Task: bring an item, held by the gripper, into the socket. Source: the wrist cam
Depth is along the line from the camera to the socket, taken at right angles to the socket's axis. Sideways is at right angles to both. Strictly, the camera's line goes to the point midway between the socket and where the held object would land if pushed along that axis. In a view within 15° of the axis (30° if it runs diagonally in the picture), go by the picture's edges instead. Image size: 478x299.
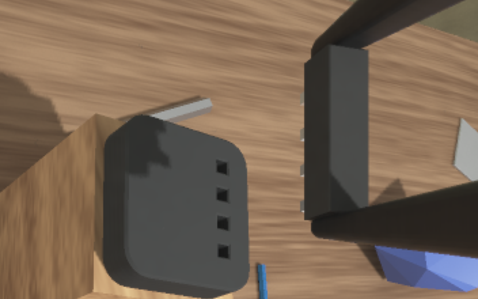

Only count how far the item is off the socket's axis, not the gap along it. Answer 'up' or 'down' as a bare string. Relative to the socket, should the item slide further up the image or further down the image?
down

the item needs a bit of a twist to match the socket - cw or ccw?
cw

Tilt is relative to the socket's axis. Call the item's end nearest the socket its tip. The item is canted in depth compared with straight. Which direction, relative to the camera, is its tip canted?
Away from the camera

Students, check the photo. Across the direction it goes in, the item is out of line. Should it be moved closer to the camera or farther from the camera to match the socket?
Farther

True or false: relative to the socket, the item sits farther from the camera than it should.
False

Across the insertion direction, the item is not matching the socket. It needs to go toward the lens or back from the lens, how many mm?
Back from the lens, 5.8 mm.
